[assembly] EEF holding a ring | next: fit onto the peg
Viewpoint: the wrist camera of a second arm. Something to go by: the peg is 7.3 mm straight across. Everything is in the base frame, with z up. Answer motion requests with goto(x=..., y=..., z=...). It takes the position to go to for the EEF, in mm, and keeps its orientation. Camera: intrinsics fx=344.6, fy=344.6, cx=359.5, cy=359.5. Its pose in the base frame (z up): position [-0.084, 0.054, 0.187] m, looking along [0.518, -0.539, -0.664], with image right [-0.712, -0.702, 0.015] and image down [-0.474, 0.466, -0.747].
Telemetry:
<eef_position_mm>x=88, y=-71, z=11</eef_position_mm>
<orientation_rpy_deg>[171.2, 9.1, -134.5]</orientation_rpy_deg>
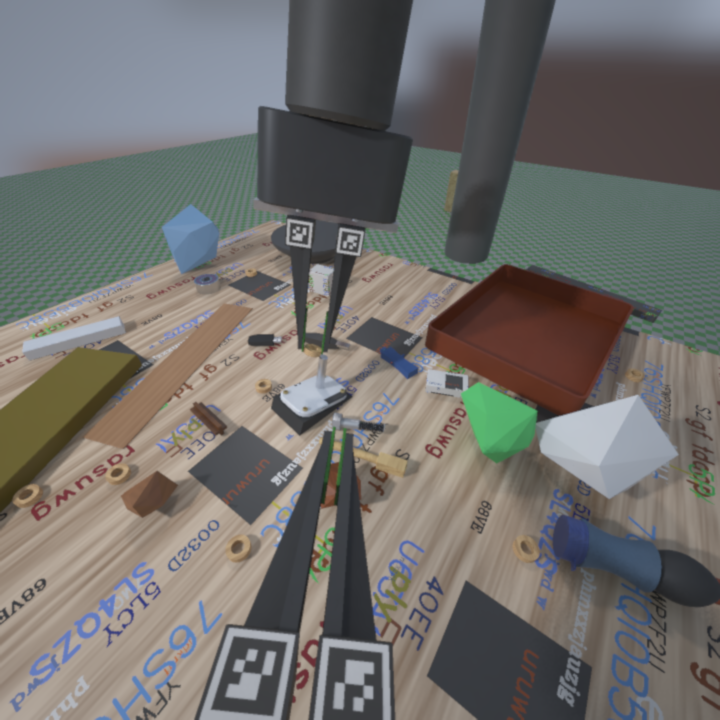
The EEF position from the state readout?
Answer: x=88, y=-71, z=11
